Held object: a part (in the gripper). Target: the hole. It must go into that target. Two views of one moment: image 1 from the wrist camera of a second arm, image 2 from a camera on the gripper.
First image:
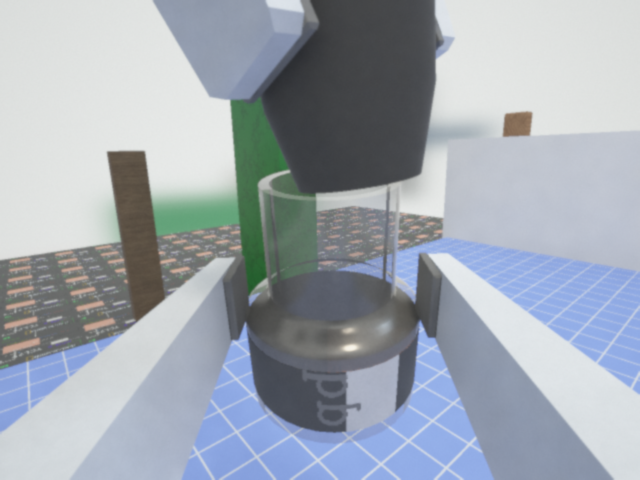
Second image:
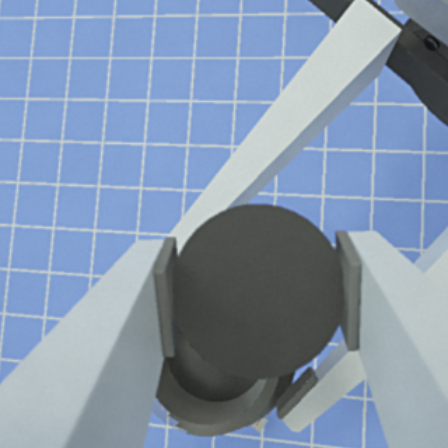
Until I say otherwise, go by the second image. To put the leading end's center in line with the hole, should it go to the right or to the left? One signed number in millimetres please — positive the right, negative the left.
-12

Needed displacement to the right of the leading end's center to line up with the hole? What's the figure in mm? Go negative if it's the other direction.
-12

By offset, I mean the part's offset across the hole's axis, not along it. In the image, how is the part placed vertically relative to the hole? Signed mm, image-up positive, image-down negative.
+19 mm

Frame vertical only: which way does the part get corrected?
Toward the bottom

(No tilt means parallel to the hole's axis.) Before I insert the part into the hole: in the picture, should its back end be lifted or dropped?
Lifted

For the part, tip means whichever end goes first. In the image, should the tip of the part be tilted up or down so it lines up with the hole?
down

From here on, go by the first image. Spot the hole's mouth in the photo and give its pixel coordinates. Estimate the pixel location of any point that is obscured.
[329, 180]

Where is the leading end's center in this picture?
[358, 180]

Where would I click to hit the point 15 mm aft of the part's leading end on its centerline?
[347, 93]

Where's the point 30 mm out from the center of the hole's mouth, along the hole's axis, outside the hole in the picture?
[326, 40]

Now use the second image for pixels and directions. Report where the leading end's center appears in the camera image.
[257, 271]

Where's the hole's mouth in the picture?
[207, 356]

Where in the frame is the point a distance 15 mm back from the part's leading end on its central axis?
[257, 280]

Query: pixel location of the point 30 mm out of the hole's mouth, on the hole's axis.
[189, 373]

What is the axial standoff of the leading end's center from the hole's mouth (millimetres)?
5

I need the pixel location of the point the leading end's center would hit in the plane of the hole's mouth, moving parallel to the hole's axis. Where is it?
[257, 273]

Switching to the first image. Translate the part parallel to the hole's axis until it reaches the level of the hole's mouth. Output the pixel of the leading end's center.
[358, 207]

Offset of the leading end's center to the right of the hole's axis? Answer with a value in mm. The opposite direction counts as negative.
6

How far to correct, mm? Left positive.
6 mm
